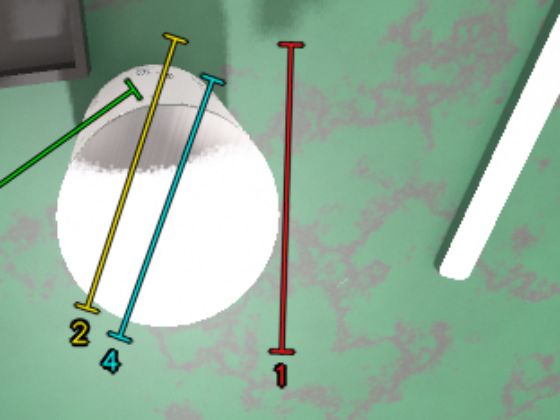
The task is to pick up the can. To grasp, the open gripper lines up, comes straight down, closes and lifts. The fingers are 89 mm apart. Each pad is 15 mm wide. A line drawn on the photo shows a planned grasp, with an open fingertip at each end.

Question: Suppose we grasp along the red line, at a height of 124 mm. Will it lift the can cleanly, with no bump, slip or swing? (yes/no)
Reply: no
